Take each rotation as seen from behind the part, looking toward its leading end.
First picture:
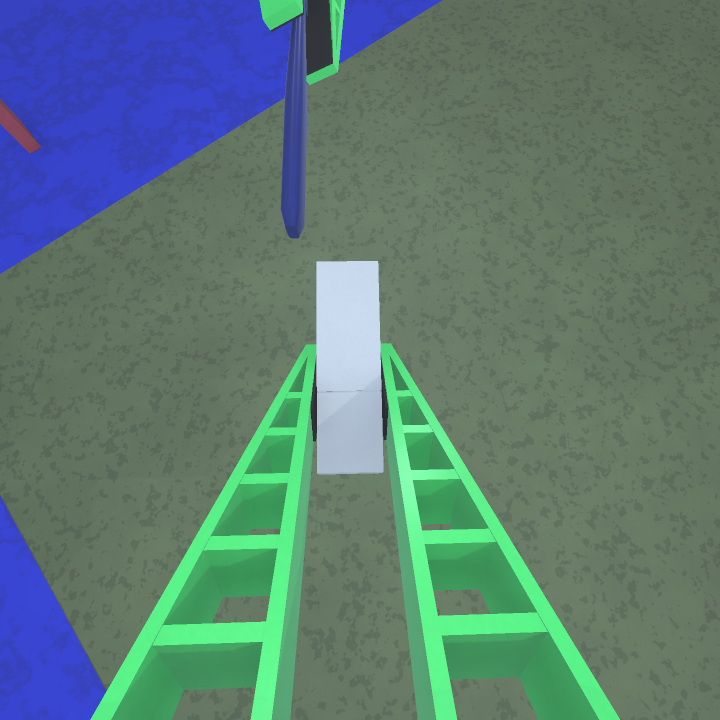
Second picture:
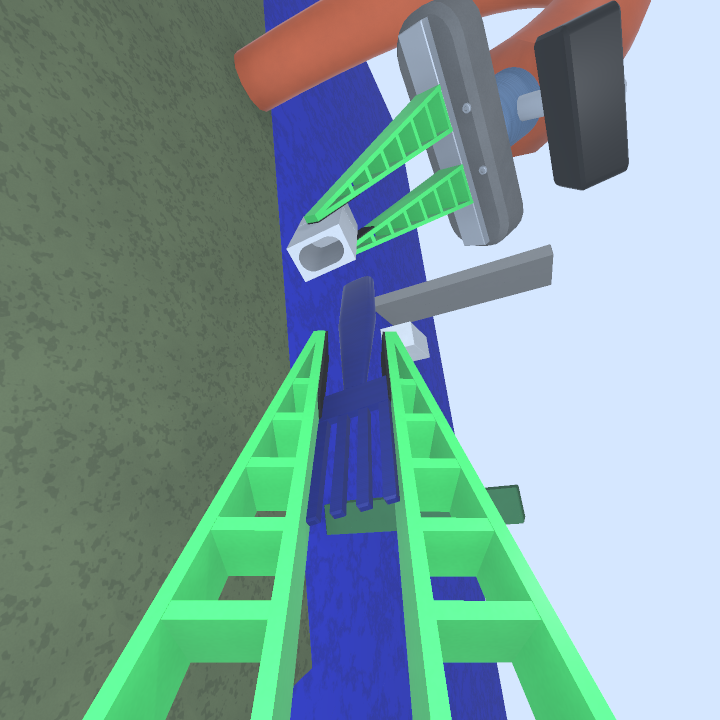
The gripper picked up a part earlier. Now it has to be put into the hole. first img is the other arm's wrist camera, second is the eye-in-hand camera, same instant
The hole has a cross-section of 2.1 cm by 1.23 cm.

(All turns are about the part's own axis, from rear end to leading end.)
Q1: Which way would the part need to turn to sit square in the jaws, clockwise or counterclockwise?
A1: Clockwise
